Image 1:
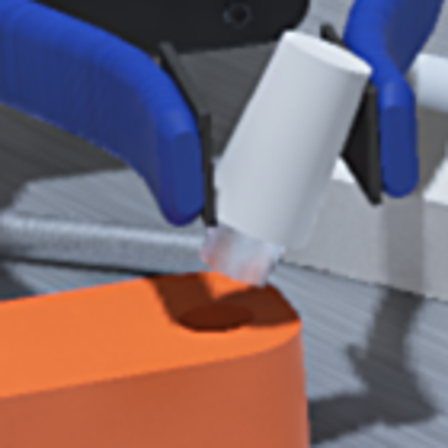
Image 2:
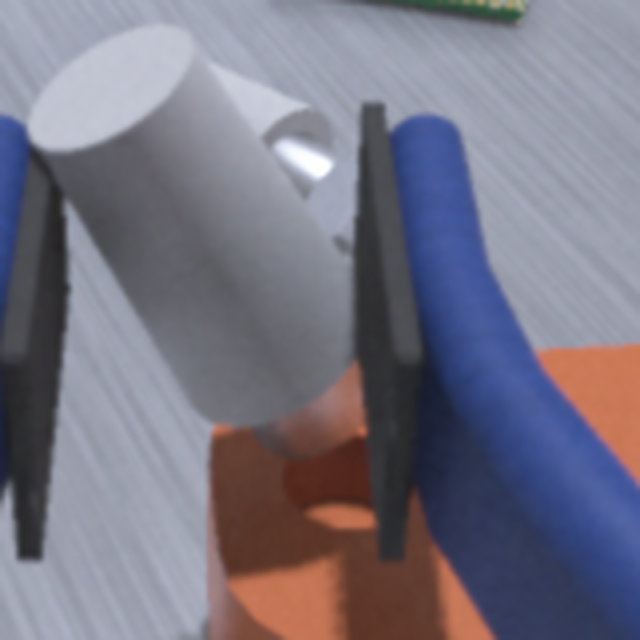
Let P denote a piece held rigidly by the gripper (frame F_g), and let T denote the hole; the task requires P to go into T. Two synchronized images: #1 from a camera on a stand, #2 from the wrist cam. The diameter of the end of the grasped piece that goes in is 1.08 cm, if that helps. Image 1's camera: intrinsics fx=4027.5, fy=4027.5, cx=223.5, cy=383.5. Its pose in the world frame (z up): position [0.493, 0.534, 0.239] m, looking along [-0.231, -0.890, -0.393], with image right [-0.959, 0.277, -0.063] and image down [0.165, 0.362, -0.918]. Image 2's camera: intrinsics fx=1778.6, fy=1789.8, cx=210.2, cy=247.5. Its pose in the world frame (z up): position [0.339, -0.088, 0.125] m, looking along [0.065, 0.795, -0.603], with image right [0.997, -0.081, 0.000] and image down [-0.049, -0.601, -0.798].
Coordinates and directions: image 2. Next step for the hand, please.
Tilt the piece's rear end 27 degrees right and 3 degrees to the far side, pivoting on its leading end. Move the piece 3 mm right. Then guide it straight in.
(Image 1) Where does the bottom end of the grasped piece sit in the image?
(232, 269)
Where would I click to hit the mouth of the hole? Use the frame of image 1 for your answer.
(216, 318)
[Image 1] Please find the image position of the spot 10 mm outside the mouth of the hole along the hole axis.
(211, 253)
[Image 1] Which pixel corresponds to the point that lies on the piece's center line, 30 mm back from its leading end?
(315, 80)
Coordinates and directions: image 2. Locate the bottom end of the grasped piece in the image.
(317, 409)
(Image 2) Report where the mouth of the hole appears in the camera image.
(348, 479)
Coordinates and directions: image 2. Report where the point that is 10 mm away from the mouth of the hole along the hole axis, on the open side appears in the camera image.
(354, 387)
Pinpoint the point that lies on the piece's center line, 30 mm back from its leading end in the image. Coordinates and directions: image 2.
(138, 132)
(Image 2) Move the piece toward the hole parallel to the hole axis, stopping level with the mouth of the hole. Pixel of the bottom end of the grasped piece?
(314, 475)
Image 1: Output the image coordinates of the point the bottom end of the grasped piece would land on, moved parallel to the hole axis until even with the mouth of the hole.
(235, 317)
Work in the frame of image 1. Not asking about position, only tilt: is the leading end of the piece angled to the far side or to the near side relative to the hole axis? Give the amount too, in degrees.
near side, 6 degrees
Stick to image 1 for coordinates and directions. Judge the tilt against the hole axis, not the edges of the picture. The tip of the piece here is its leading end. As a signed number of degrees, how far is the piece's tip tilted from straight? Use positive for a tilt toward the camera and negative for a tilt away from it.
+6°
